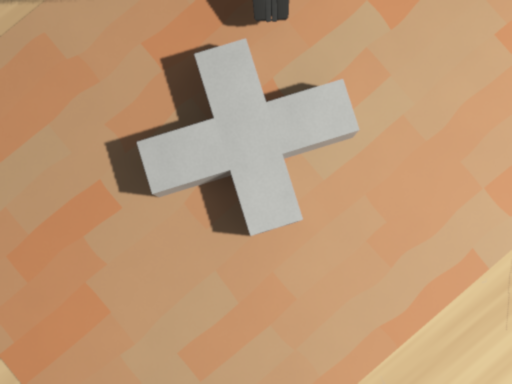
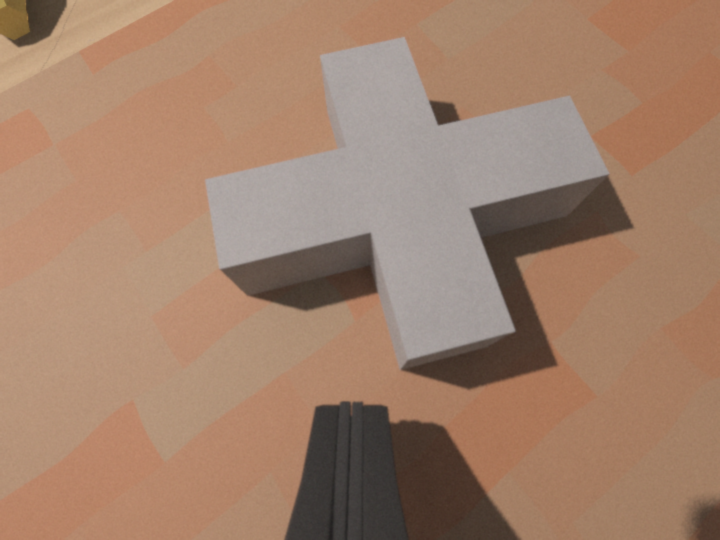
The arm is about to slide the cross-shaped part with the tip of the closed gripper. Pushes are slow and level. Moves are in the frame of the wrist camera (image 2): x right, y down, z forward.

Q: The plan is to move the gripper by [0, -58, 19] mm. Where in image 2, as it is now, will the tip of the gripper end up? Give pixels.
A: [354, 162]

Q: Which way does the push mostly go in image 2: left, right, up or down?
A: up

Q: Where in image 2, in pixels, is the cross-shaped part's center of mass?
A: [402, 199]

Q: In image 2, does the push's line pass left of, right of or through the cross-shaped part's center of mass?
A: Left of it

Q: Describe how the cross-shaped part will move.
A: It slides, and turns clockwise by about 20° (seen from above).

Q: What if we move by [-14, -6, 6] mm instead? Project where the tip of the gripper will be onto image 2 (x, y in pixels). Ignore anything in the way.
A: [289, 384]

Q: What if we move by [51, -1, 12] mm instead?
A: [575, 402]

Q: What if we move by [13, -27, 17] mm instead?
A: [408, 287]

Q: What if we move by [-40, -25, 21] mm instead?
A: [195, 294]
